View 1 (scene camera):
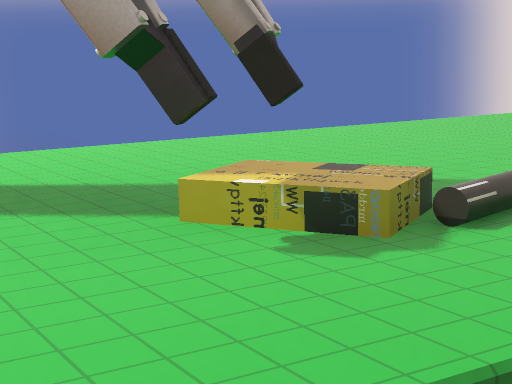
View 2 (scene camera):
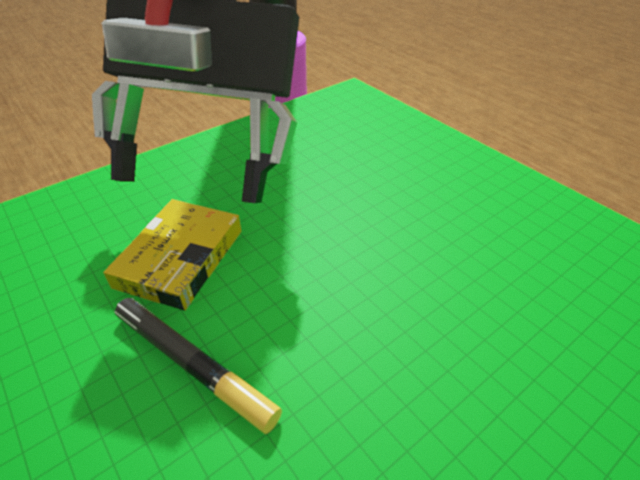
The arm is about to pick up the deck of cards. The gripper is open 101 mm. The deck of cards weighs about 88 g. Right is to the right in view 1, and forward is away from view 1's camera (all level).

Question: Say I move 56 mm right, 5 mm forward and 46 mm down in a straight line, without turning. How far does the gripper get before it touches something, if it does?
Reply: About 48 mm
